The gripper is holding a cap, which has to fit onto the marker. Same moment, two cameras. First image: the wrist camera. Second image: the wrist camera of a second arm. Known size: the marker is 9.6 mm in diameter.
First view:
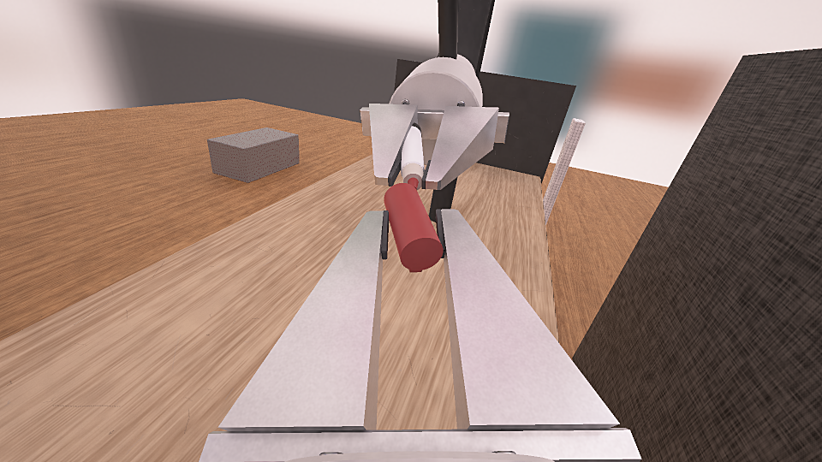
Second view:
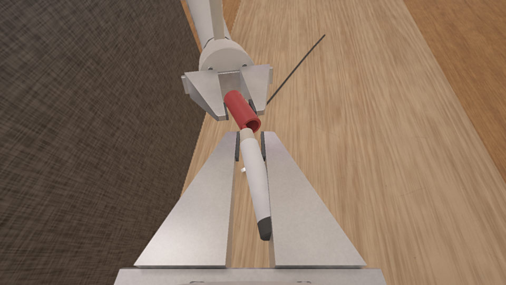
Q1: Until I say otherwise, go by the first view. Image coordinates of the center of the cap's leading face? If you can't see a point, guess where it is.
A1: (400, 197)

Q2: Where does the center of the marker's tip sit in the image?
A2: (413, 189)

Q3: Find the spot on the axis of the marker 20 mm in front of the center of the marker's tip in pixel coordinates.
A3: (414, 216)

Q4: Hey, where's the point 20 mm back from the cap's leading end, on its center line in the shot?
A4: (411, 226)

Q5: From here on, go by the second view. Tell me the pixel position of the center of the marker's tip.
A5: (244, 126)

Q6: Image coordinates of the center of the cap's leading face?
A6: (251, 126)

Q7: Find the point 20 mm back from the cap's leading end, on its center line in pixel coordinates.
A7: (240, 110)

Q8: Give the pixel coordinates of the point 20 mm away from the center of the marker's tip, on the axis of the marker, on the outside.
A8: (239, 107)

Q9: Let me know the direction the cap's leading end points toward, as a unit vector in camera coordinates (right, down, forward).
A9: [0.41, 0.67, -0.62]

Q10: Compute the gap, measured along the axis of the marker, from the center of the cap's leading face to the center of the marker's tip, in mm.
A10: 1.6

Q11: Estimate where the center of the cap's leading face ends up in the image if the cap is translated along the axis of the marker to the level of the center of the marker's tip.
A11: (251, 128)

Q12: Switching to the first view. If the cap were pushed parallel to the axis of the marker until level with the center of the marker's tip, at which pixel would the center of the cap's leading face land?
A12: (401, 195)

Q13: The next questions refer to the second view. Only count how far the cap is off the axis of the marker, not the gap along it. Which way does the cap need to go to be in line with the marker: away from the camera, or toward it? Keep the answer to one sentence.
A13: It needs to go toward the camera.

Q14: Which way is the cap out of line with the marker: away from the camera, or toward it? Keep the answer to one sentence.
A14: It is out of line away from the camera.

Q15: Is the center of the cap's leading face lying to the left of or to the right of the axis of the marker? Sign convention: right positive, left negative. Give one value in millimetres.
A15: +4.6

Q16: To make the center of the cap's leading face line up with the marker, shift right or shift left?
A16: Left

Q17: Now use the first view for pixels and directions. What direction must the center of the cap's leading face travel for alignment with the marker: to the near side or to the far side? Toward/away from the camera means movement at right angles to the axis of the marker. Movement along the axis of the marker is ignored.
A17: Near side
